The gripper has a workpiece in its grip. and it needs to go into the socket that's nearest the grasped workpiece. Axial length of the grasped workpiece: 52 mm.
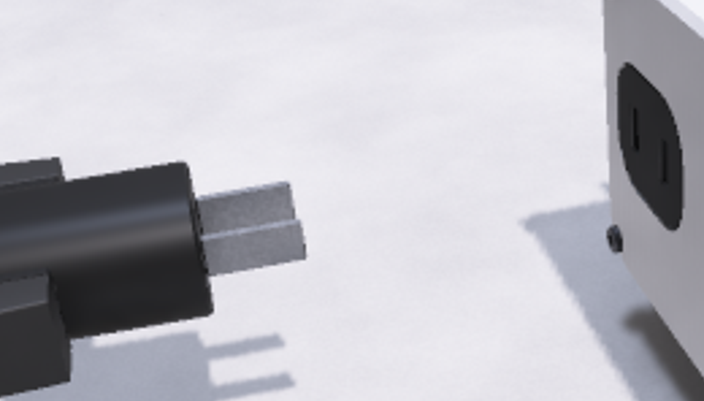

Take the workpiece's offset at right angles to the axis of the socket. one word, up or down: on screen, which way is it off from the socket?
down
